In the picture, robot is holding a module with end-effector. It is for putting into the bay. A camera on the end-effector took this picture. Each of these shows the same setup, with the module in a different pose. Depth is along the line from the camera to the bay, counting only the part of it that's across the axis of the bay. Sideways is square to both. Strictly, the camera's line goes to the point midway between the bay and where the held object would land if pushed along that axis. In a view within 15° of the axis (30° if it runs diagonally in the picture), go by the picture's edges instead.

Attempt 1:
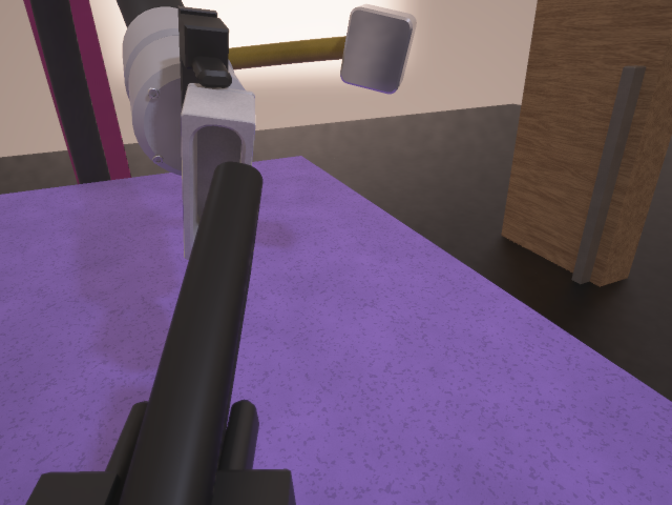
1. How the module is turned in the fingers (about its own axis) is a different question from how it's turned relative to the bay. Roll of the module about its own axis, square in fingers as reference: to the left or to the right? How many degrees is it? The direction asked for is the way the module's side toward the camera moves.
right, 14.0°

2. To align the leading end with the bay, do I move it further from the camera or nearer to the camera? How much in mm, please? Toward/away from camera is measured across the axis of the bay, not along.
further, 4 mm

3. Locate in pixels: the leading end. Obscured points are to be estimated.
[234, 228]

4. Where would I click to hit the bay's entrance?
[215, 199]

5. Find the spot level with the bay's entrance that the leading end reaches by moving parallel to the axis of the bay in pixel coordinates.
[235, 193]

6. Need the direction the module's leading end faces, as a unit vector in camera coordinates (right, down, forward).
[-0.01, -0.74, 0.67]

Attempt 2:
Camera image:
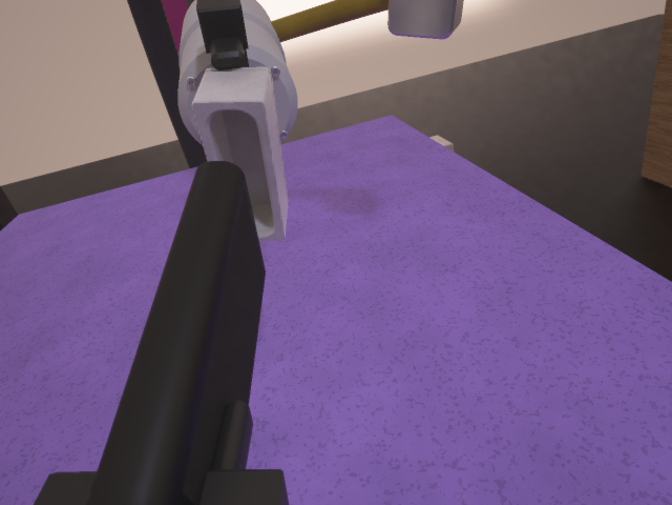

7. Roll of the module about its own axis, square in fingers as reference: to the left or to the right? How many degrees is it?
0.0°

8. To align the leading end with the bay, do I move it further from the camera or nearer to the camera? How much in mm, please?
0 mm

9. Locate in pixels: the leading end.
[235, 228]

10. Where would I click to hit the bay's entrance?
[244, 182]

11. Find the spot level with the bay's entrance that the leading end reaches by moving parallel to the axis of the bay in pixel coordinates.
[244, 182]

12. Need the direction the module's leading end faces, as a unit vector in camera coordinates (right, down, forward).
[-0.01, -0.74, 0.67]

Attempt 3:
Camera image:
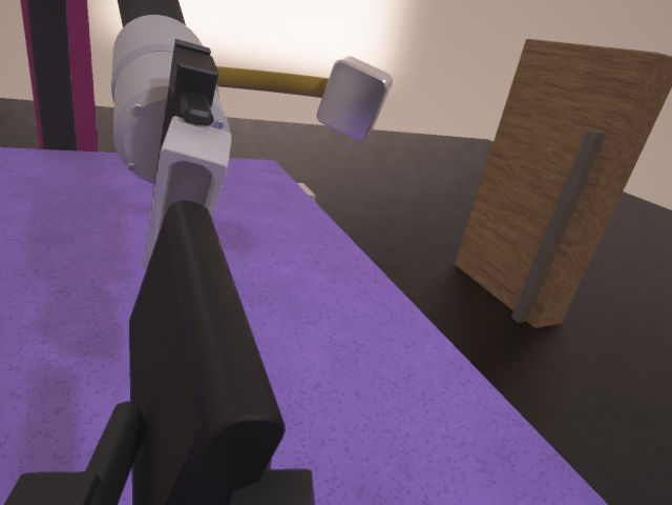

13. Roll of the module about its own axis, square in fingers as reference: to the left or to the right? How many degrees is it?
right, 28.7°

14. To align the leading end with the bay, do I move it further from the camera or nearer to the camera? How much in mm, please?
further, 4 mm

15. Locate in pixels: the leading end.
[168, 271]

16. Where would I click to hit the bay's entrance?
[180, 222]

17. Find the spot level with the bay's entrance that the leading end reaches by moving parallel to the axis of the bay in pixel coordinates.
[182, 214]

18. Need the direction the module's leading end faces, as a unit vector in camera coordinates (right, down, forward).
[-0.38, -0.50, 0.78]

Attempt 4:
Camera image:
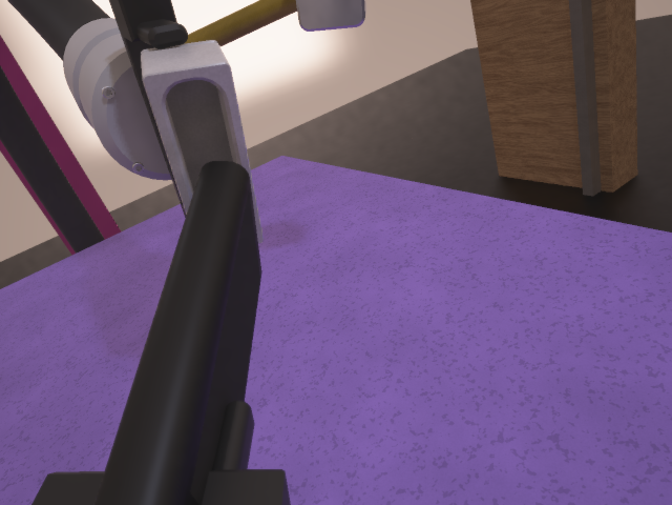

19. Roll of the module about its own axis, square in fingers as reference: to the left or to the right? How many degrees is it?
right, 3.6°

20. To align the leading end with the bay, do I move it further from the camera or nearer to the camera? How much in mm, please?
nearer, 20 mm

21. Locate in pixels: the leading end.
[234, 228]

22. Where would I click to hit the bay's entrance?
[213, 173]

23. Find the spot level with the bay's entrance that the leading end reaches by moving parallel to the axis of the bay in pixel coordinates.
[231, 218]

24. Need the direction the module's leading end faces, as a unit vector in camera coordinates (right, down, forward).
[-0.01, -0.74, 0.67]

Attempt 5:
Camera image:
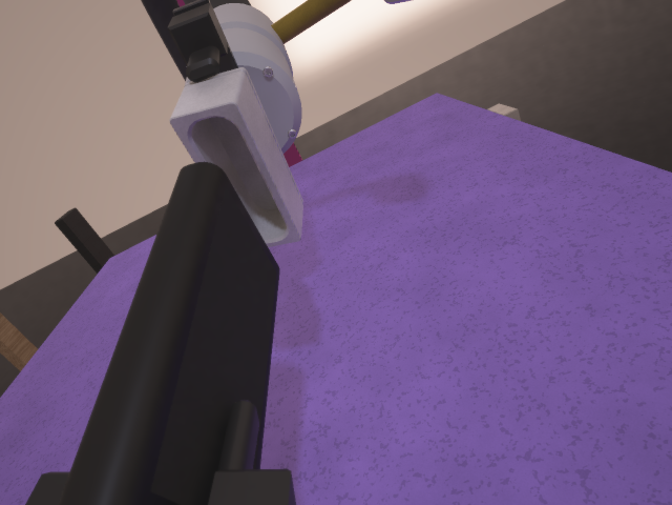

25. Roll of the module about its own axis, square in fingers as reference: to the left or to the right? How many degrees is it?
left, 14.1°

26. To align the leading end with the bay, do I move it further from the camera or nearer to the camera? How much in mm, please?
0 mm

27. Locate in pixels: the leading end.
[235, 228]

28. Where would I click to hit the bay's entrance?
[243, 188]

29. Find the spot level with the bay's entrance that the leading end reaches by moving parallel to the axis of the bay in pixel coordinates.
[243, 188]

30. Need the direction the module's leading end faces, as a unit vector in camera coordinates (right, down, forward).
[-0.01, -0.75, 0.67]

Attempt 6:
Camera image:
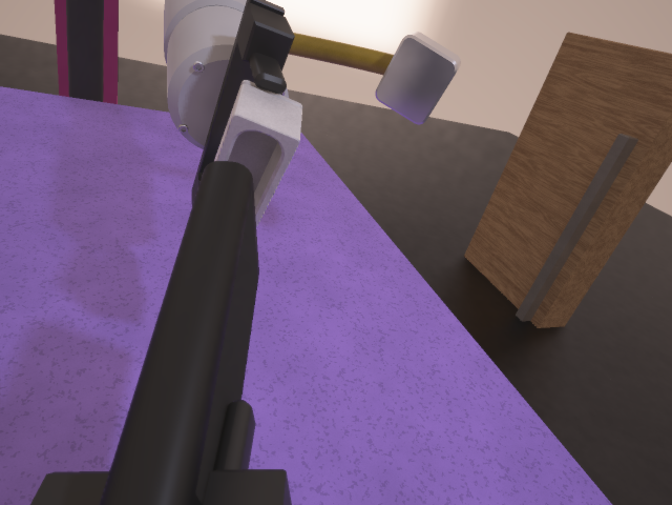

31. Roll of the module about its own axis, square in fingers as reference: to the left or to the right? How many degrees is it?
right, 6.0°

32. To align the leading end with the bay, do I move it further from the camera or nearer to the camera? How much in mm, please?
further, 6 mm

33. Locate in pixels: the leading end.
[234, 228]

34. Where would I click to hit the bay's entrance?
[238, 195]

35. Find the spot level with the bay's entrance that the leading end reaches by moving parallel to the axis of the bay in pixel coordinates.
[243, 184]

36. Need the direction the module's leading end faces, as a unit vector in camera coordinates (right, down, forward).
[-0.01, -0.74, 0.67]

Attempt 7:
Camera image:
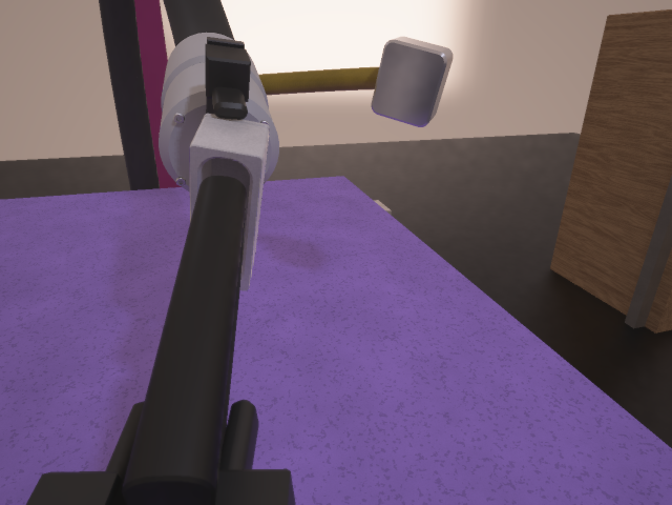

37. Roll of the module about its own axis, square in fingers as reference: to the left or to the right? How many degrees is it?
right, 12.0°

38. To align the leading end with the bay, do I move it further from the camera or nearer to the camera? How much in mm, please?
further, 3 mm

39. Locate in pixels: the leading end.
[221, 244]

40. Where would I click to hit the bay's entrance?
[222, 228]

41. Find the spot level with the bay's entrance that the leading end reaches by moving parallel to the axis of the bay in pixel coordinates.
[227, 224]

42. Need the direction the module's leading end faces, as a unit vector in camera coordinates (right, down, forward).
[-0.09, -0.66, 0.75]

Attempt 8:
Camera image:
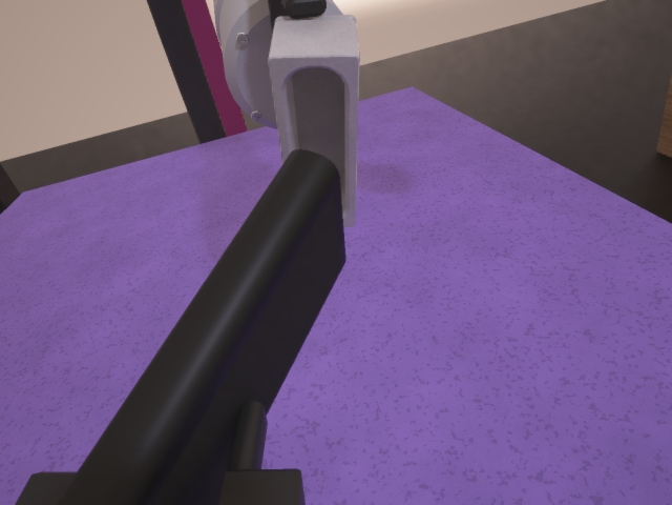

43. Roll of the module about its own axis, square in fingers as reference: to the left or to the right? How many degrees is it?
left, 2.4°

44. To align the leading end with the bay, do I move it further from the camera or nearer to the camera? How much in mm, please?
nearer, 9 mm

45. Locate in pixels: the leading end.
[322, 214]

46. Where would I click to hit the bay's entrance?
[319, 158]

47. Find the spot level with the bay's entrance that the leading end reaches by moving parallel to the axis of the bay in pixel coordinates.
[323, 178]

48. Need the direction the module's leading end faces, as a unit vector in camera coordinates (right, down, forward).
[0.43, -0.80, 0.43]
